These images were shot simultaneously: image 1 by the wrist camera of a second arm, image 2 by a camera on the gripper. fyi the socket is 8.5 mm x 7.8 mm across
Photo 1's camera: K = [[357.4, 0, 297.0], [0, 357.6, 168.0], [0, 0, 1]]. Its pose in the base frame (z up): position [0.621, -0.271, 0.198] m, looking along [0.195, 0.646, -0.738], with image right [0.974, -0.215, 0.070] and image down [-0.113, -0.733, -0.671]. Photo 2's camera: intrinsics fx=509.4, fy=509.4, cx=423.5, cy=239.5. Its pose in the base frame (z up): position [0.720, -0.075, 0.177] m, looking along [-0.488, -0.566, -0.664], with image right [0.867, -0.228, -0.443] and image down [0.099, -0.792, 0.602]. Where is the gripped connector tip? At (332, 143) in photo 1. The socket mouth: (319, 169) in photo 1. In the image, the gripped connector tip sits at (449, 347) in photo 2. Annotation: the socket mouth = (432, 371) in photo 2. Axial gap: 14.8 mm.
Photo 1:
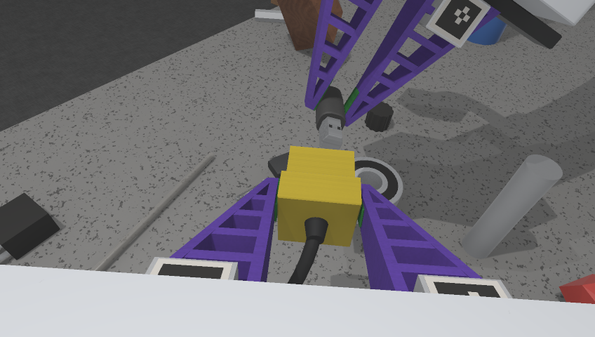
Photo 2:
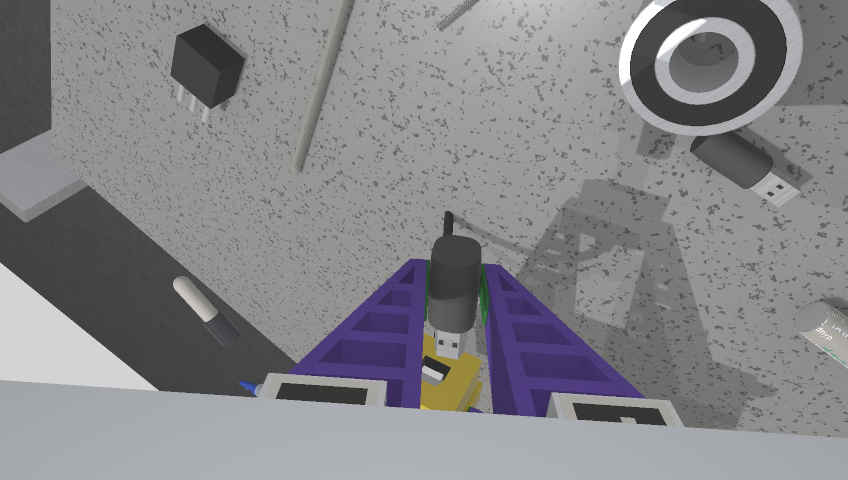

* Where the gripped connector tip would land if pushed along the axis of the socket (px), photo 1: (331, 170)
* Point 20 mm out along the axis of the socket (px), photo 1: (321, 133)
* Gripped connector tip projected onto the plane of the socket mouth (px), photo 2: (445, 377)
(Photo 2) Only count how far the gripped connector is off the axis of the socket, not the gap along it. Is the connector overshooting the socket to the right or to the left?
right
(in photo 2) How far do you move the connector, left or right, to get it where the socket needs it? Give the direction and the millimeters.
4.0 mm left
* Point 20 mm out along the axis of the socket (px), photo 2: (436, 328)
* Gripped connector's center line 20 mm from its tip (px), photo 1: (330, 113)
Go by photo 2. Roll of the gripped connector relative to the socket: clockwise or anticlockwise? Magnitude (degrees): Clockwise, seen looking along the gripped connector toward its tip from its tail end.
15° anticlockwise
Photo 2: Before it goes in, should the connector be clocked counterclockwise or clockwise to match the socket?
clockwise
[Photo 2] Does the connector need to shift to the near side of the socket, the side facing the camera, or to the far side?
far
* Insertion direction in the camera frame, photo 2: [-0.05, 0.73, 0.68]
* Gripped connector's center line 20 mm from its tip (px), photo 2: (453, 293)
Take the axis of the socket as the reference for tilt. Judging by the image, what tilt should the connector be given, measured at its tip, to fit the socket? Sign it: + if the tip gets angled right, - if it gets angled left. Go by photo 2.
-2°
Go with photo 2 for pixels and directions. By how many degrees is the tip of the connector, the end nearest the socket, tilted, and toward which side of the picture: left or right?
2° to the right
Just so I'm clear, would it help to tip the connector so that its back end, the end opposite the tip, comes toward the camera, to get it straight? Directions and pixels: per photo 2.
Yes
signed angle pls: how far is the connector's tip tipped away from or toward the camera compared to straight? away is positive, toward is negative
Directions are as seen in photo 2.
-4°
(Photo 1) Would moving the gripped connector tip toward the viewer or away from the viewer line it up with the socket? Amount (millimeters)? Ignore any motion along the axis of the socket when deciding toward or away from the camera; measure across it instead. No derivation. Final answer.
0.3 mm toward
